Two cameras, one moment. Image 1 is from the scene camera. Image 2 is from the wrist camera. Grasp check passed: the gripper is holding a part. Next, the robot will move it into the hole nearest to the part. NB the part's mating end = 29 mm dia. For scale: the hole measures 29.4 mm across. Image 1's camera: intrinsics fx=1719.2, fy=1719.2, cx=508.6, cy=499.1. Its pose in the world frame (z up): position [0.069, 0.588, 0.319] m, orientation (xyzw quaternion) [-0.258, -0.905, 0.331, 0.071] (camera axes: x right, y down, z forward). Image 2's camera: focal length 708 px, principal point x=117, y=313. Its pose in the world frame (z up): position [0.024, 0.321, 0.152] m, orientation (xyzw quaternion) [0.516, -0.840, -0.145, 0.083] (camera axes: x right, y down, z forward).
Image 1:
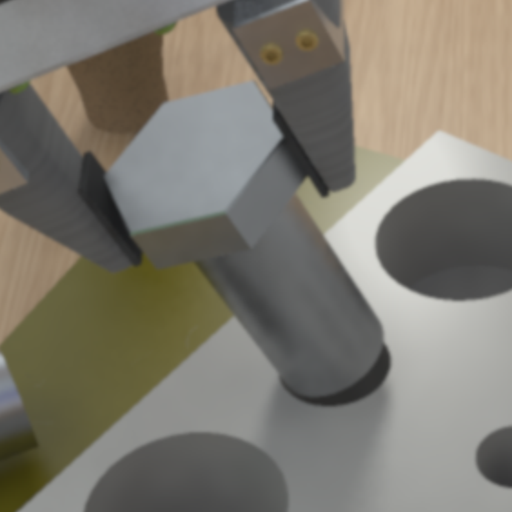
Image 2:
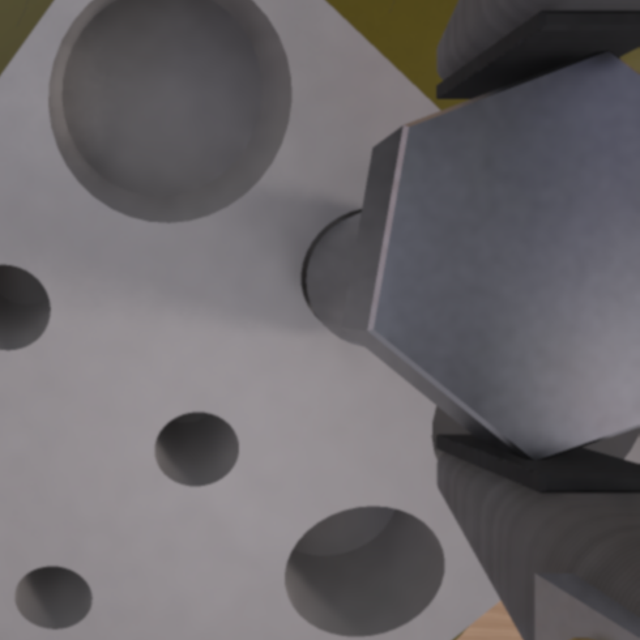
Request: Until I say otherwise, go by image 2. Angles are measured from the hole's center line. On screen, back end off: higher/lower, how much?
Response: Higher, 18.5°
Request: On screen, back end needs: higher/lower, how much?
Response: Lower, 18.5°
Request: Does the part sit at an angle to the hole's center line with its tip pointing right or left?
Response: Right
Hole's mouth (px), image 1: x=334, y=364
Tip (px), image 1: x=332, y=350
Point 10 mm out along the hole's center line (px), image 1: x=329, y=337
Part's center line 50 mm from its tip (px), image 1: x=239, y=220
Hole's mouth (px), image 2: x=367, y=273
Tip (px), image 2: x=374, y=280
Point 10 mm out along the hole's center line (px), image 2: x=383, y=286
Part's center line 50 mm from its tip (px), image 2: x=481, y=267
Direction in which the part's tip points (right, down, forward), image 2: [0.06, -0.01, 1.00]
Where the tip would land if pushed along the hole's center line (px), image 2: x=366, y=273
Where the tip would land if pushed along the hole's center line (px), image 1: x=334, y=365
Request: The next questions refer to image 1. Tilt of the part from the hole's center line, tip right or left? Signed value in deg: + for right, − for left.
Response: 18.7
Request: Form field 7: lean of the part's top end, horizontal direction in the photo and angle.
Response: Left, 18.7°
